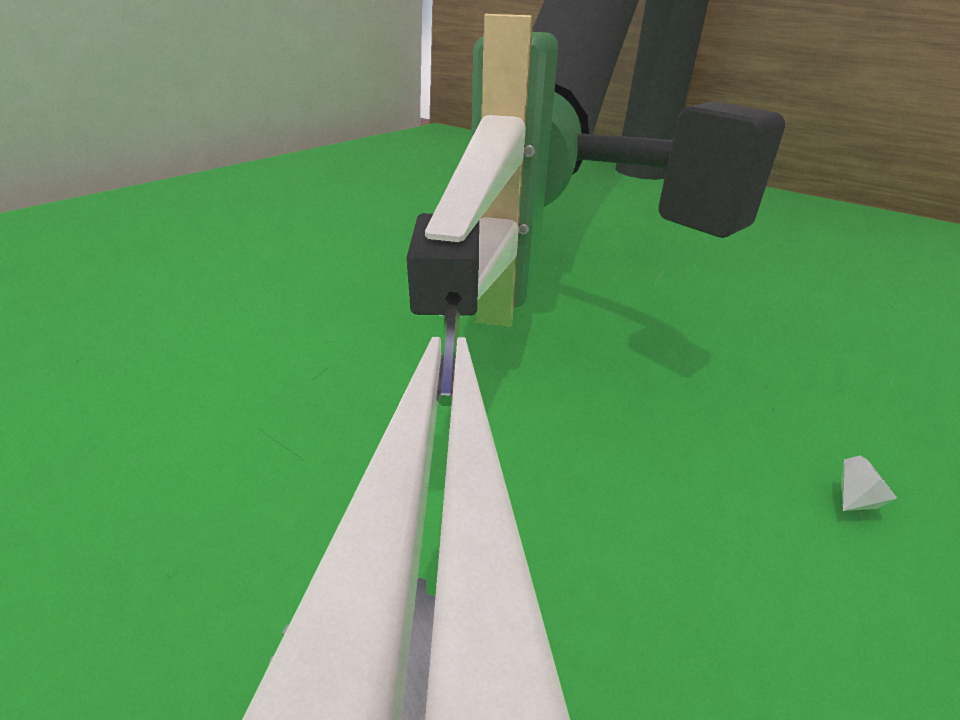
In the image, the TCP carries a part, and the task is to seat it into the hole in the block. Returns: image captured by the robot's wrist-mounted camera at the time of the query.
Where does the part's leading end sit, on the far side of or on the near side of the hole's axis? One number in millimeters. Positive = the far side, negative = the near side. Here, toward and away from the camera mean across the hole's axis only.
1.3
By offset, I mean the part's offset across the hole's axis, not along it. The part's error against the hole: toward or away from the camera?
Away
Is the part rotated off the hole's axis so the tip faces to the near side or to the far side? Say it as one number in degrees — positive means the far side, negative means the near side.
0
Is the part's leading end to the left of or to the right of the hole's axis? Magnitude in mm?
0.2 mm right
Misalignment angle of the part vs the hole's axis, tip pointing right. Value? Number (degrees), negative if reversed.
-1
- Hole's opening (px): (453, 298)
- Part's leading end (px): (452, 313)
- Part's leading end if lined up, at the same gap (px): (452, 310)
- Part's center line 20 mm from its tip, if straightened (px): (448, 355)
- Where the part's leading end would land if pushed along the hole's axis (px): (453, 302)
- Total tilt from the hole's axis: 1 degree
